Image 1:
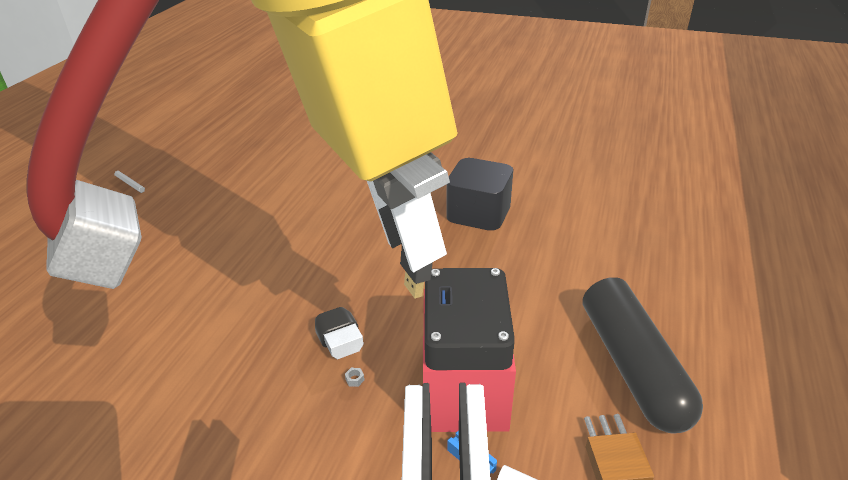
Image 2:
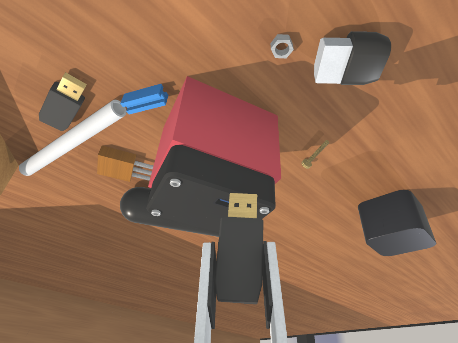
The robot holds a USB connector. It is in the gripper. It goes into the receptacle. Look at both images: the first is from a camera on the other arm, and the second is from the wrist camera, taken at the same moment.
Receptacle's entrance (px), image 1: (445, 295)
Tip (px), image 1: (413, 290)
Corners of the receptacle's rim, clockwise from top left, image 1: (440, 287), (450, 287), (450, 304), (440, 304)
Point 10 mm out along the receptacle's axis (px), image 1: (445, 281)
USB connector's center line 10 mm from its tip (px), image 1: (414, 275)
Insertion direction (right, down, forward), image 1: [0.02, 0.79, 0.61]
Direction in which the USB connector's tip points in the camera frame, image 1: [-0.09, 0.81, 0.59]
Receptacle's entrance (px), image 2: (228, 204)
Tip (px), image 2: (243, 195)
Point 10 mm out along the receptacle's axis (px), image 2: (227, 222)
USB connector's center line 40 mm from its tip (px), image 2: (238, 291)
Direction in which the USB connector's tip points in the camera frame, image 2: [0.08, -0.86, 0.51]
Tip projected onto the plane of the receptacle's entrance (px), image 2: (243, 187)
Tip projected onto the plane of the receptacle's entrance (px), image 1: (413, 296)

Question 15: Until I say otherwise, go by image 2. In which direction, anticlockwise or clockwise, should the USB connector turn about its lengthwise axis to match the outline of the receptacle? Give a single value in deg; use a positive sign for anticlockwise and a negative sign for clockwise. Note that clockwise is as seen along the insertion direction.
-29

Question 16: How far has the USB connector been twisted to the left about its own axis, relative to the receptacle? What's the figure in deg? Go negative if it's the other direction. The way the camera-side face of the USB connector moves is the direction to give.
29

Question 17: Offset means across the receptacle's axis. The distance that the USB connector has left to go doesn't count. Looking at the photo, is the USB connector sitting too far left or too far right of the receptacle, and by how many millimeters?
Too far right, 6.9 mm

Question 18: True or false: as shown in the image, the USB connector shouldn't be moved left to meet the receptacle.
False

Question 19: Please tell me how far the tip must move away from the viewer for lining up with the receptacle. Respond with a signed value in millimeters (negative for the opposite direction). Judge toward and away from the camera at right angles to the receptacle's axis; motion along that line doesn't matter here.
15.0

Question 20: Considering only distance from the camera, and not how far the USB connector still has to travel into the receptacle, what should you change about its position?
Move it farther from the camera

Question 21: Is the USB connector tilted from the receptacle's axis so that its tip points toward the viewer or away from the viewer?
Toward

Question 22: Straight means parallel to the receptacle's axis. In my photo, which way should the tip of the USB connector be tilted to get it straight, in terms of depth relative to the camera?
Away from the camera

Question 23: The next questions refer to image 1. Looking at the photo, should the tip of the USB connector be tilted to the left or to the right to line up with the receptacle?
To the right.

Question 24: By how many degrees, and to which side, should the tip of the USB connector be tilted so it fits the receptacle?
6° to the right

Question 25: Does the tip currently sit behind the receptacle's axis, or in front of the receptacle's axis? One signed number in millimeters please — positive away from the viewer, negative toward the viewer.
-0.1

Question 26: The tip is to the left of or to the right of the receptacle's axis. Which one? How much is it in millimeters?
Left, 16.5 mm

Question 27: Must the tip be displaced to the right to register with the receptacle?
Yes
